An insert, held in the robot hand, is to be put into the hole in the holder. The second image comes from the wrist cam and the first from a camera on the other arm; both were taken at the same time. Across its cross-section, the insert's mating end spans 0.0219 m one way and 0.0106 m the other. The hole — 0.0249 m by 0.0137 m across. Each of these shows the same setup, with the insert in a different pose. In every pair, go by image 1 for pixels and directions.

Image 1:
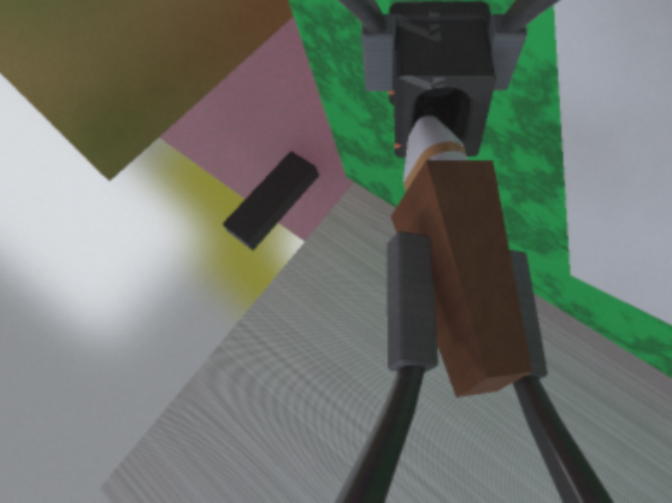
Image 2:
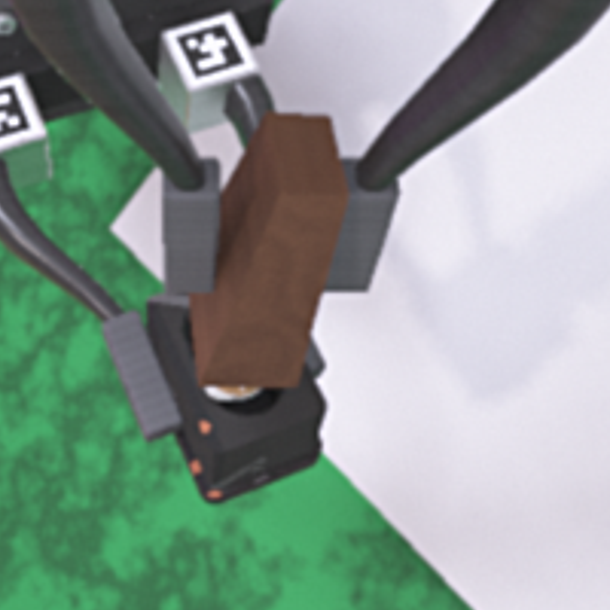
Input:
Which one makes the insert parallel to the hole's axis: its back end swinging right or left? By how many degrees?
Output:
9.9° left
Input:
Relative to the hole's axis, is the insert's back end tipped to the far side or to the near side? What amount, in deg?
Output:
1.4° to the far side
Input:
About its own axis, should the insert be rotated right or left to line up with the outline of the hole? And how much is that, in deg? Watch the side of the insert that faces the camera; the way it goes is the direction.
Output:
17.7° left

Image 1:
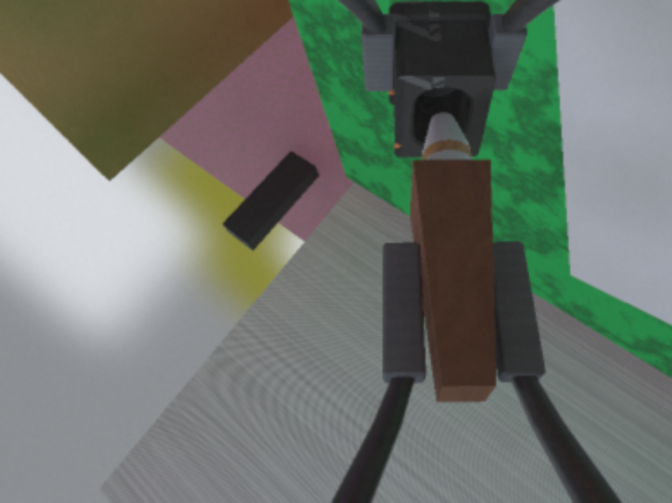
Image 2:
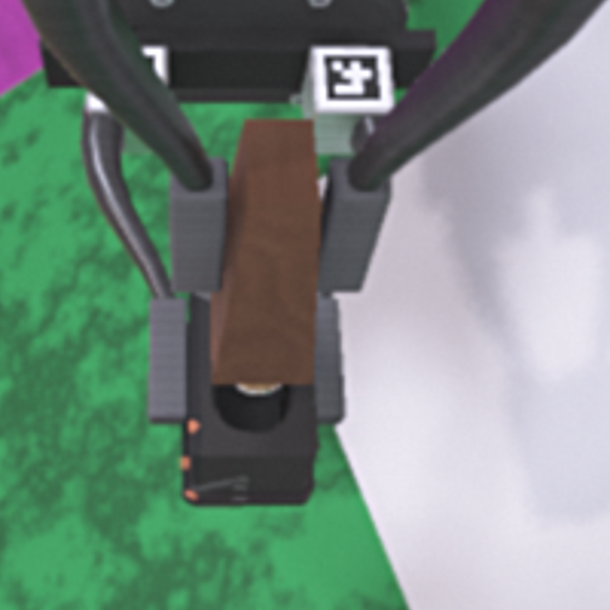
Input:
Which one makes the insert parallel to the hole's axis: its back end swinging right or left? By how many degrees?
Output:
0.0°
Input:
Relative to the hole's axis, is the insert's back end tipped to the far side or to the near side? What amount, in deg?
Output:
0.0°
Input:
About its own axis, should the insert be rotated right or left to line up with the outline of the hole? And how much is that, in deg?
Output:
0.0°

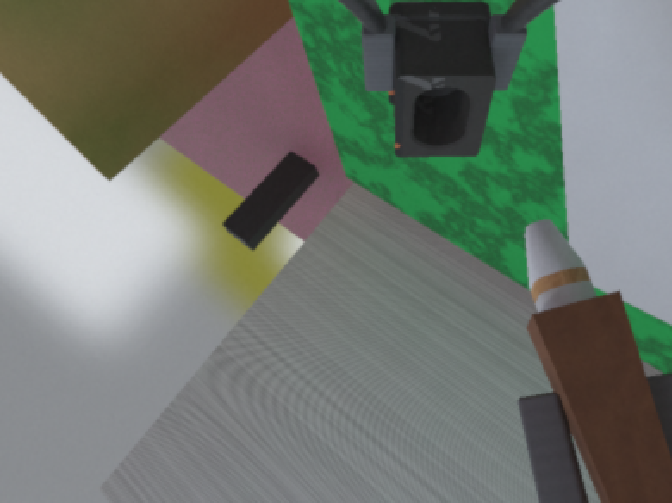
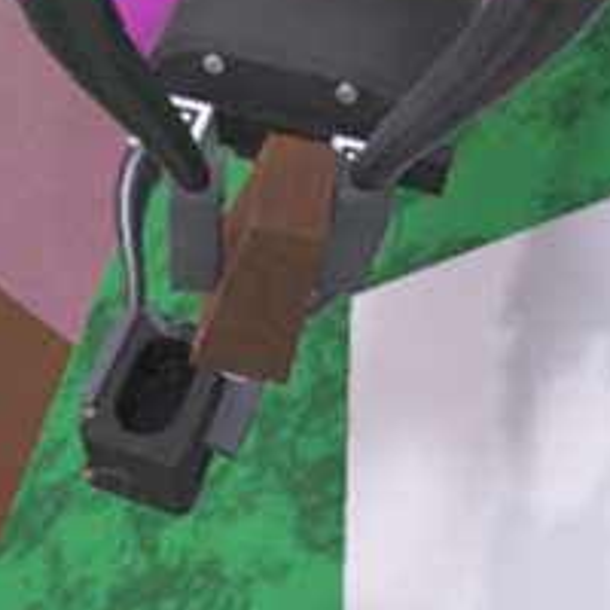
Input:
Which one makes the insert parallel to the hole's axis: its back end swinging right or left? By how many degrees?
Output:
10.1° left
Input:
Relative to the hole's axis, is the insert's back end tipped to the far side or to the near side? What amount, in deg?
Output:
10.2° to the far side
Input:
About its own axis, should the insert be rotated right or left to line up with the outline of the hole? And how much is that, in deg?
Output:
11.2° right

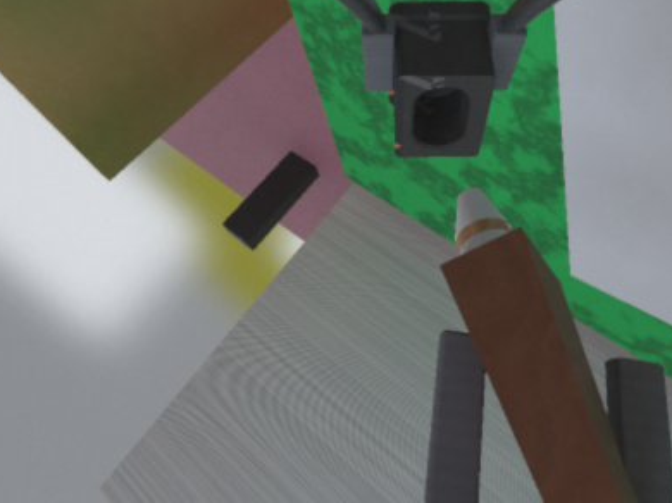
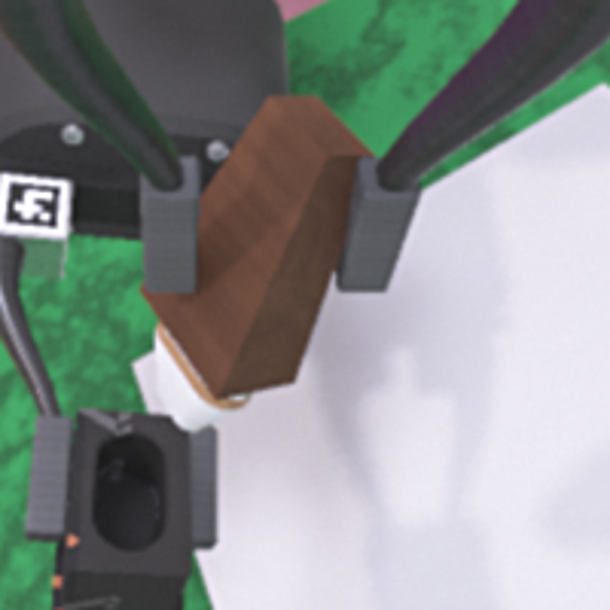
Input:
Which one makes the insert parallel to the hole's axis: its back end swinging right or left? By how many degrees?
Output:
12.0° left
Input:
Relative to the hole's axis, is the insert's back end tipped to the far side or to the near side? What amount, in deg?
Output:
8.7° to the near side
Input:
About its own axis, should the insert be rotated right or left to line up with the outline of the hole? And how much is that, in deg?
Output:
27.7° right
